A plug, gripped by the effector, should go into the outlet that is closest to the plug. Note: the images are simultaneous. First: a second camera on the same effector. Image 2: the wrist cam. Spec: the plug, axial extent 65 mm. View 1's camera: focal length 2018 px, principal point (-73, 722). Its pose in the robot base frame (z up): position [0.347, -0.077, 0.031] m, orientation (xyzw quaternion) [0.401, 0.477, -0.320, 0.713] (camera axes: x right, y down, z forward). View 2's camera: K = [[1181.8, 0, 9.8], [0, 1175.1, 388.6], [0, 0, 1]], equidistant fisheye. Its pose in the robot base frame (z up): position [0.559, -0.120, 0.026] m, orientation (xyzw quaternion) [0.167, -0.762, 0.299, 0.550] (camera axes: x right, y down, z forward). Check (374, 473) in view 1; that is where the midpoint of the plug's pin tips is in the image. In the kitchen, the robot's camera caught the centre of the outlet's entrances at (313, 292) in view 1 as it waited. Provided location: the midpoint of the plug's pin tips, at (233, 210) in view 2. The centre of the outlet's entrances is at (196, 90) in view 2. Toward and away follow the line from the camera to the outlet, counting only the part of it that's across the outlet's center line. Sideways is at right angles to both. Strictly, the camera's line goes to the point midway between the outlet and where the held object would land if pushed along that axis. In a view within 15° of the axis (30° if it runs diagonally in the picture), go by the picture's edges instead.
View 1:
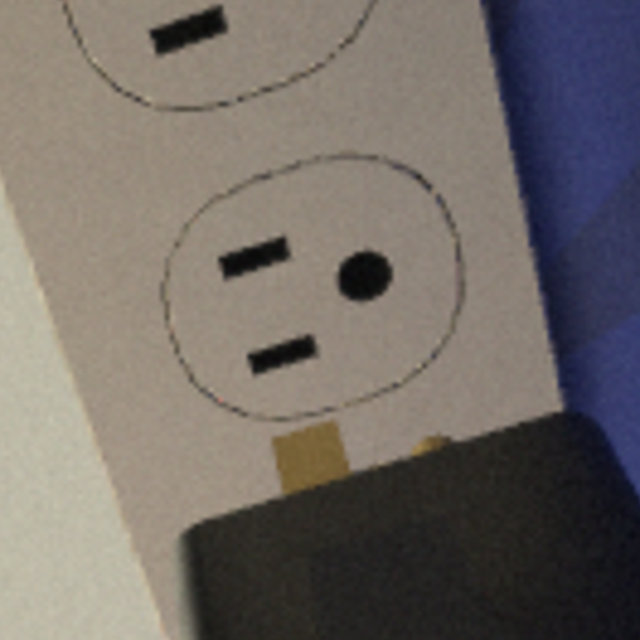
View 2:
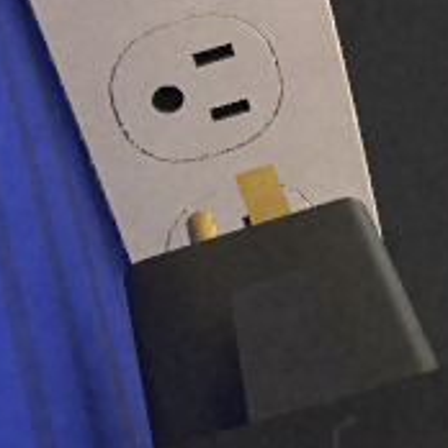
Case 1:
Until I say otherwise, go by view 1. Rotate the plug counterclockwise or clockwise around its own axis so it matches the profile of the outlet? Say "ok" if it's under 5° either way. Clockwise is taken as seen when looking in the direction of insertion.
ok
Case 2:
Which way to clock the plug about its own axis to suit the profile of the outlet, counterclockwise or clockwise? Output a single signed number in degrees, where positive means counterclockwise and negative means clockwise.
-1
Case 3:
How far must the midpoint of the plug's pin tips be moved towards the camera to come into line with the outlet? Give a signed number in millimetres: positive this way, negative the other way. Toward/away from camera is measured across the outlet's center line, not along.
-1
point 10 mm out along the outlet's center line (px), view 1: (325, 332)
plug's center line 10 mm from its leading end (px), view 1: (389, 523)
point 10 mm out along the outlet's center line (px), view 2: (204, 114)
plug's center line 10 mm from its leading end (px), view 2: (245, 246)
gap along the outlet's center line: 42 mm
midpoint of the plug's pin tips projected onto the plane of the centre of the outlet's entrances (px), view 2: (195, 94)
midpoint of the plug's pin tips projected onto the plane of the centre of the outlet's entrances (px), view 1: (315, 285)
